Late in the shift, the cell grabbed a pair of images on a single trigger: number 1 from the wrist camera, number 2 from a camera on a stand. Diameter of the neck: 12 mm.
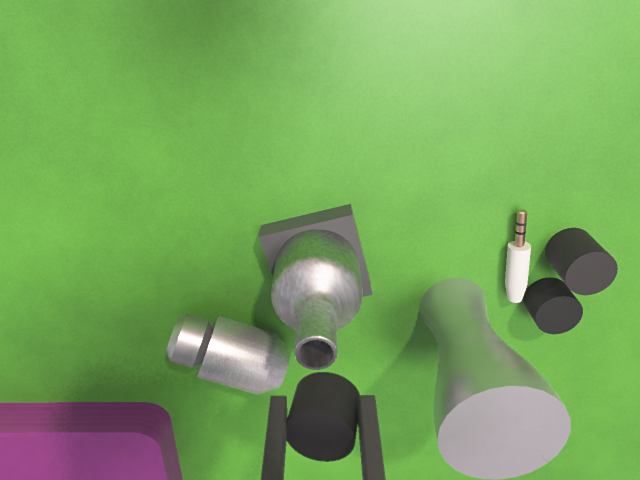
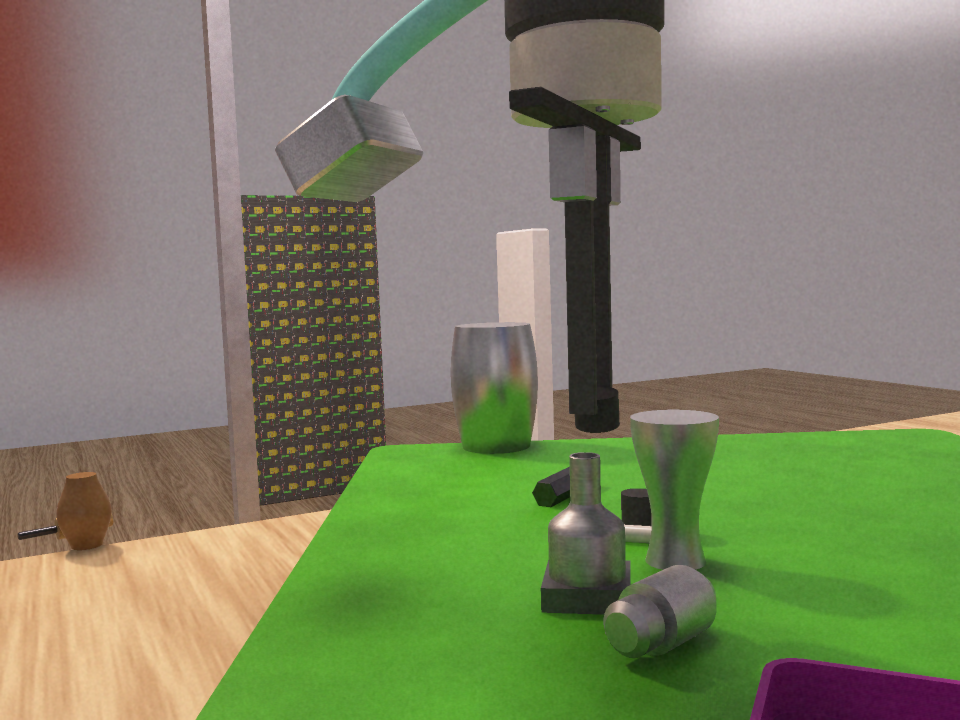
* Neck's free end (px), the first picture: x=316, y=354
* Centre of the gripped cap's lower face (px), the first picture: x=328, y=396
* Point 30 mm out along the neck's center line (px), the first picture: x=314, y=441
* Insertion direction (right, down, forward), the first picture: [0.00, -0.46, 0.89]
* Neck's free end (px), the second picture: x=584, y=455
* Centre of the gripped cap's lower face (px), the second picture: x=597, y=425
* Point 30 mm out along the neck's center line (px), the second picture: x=583, y=379
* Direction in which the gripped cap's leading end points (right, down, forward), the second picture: [0.08, 0.96, 0.26]
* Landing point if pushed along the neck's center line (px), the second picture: x=598, y=454
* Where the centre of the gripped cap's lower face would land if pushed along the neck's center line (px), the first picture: x=327, y=366

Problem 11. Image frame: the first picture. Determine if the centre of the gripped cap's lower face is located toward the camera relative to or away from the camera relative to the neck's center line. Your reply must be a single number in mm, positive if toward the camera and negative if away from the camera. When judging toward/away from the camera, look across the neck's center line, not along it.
-4

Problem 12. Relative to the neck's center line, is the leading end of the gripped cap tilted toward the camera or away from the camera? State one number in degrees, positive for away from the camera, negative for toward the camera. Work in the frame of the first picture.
-1

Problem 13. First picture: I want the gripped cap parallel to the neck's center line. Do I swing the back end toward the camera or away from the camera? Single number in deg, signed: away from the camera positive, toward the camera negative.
-1

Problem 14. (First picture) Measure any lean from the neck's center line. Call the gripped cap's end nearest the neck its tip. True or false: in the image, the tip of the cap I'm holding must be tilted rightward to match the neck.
False

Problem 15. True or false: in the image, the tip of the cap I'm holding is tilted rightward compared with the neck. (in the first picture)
True
